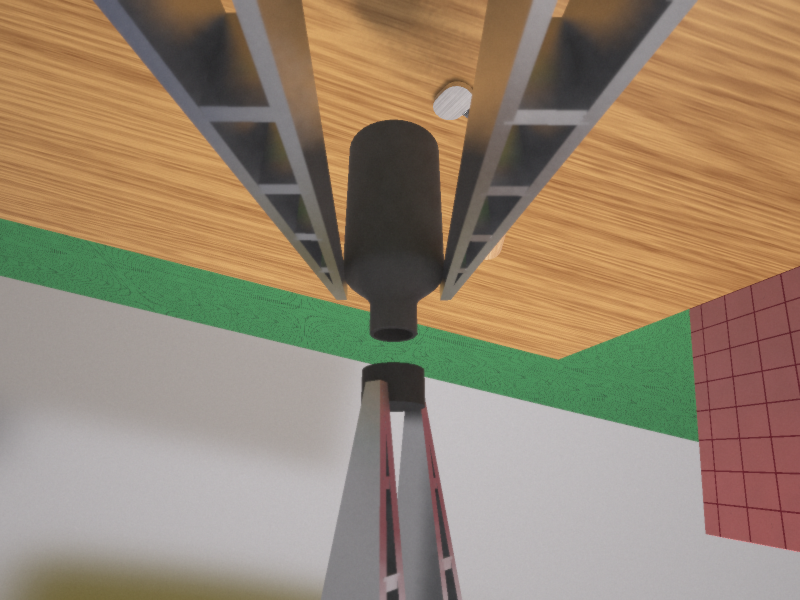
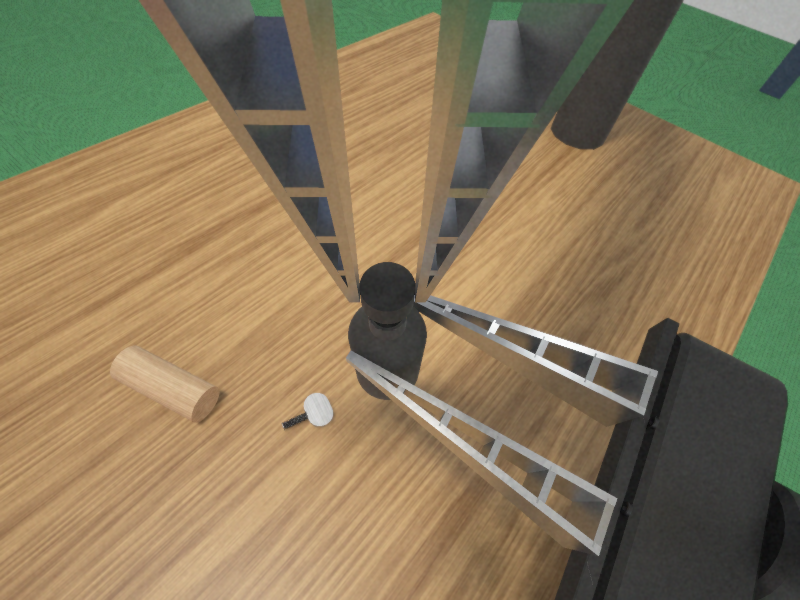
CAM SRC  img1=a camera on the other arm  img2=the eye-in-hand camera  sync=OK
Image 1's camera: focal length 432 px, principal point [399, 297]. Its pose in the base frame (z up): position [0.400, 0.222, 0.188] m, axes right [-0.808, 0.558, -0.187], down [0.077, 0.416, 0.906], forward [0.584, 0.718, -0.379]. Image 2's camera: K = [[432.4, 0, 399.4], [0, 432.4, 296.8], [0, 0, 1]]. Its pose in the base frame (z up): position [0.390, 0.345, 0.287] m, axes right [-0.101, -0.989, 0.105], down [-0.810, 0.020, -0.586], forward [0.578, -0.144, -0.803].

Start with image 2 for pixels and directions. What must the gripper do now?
It's lined up and straight, so slide it straight on.

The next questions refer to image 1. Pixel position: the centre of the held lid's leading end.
[393, 370]

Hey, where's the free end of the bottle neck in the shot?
[393, 335]

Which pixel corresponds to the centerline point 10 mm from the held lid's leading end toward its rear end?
[393, 402]

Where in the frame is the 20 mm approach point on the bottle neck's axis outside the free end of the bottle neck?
[393, 398]

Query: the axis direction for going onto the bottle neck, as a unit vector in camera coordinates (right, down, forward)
[0.00, -0.92, 0.40]

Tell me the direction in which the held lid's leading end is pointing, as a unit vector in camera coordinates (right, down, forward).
[0.00, -0.92, 0.40]

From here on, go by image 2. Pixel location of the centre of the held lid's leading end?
[387, 300]

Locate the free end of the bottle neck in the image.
[387, 312]

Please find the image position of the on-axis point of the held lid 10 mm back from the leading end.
[387, 287]

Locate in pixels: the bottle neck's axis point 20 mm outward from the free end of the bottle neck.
[387, 289]

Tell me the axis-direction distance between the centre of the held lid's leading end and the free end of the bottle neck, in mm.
11 mm

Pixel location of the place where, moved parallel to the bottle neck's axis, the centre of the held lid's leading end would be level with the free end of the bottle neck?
[387, 312]

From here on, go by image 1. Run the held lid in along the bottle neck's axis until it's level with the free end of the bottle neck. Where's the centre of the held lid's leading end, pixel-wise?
[393, 335]

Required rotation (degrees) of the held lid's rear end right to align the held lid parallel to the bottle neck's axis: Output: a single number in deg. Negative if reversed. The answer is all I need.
0

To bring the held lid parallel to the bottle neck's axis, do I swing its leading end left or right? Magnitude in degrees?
0°
